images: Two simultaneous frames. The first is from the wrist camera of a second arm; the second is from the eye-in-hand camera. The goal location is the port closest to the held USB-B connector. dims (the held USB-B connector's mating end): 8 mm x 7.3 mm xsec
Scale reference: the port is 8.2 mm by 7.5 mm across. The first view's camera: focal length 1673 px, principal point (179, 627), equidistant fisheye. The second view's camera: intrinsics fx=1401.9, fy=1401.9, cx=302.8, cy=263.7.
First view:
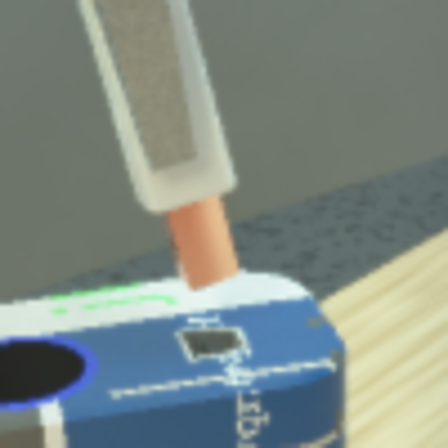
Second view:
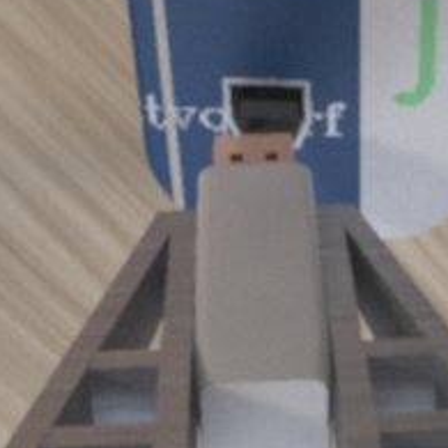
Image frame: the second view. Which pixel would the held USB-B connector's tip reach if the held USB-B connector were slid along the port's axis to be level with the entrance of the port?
(266, 113)

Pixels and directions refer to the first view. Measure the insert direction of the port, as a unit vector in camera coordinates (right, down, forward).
[0.06, 0.81, 0.59]

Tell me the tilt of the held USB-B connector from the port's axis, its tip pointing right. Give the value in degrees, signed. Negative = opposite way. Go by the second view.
-7

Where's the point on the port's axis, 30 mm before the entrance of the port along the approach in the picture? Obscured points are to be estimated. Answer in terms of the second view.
(225, 292)

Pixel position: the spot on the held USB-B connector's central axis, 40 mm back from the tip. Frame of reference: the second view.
(263, 383)

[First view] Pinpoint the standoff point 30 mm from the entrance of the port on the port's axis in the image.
(202, 137)

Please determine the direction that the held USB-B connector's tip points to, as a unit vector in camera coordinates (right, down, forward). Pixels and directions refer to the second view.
[-0.05, -0.50, 0.87]

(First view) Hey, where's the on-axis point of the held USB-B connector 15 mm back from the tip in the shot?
(181, 174)

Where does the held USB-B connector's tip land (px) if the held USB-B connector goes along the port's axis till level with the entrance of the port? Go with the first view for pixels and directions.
(213, 341)

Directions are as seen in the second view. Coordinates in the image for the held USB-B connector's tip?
(254, 165)

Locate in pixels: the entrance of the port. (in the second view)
(267, 113)

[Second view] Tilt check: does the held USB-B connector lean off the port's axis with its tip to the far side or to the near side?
far side

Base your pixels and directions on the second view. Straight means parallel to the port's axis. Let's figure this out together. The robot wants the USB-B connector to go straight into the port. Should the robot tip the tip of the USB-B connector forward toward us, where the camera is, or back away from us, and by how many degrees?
Forward toward us, 12 degrees.

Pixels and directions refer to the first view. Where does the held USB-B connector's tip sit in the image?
(210, 278)

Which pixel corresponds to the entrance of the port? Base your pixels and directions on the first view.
(213, 341)

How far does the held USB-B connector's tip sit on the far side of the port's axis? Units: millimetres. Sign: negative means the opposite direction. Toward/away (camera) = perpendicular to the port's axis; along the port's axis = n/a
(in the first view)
-0.1
